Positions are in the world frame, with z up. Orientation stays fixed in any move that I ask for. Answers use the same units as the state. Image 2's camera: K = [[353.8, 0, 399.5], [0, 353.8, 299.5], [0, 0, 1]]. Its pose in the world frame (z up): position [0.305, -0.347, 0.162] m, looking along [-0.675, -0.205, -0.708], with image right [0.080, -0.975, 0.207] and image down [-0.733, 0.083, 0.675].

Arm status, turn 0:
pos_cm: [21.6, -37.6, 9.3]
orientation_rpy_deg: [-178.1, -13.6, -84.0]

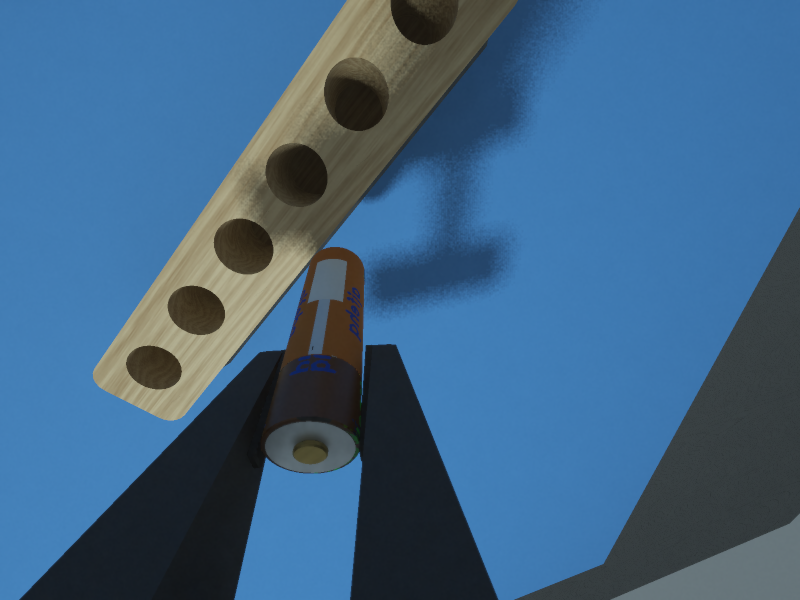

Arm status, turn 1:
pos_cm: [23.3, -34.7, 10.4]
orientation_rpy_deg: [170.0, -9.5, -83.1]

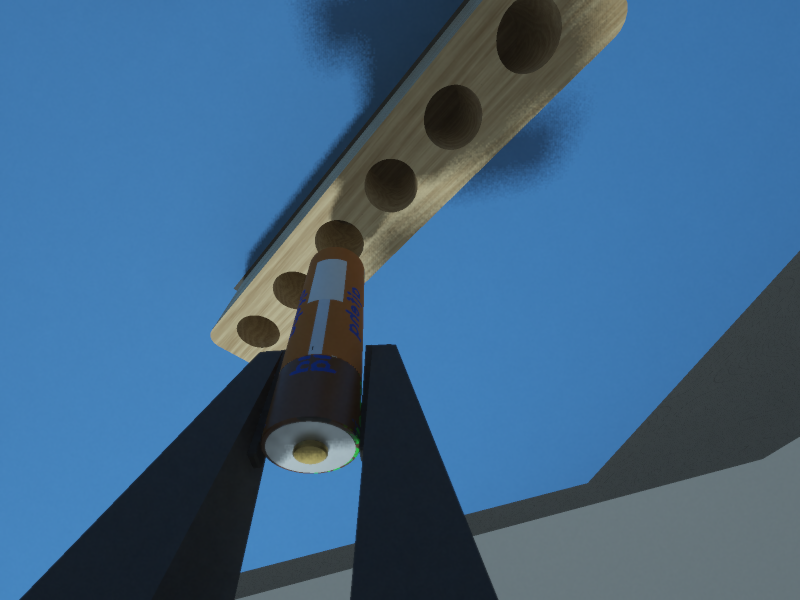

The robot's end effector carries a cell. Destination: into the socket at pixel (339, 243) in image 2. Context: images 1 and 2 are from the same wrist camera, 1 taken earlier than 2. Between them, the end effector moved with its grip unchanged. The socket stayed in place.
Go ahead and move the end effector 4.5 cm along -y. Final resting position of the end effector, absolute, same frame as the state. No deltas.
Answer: [23.3, -39.2, 10.4]
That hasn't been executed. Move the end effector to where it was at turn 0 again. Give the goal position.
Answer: [21.6, -37.6, 9.3]
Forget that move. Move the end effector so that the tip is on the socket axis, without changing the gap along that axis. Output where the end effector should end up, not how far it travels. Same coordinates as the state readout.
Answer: [23.3, -34.5, 10.4]
